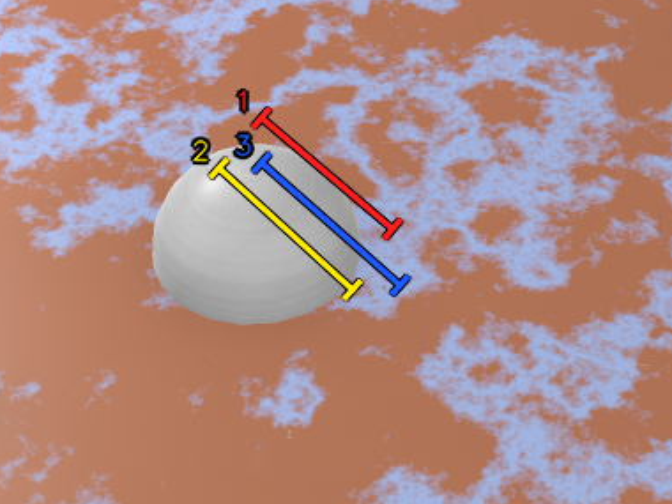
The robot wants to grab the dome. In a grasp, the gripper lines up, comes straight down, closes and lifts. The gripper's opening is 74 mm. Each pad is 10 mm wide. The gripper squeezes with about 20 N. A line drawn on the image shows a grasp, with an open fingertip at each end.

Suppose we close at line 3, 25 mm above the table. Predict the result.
A finger hits the dome on the way in.
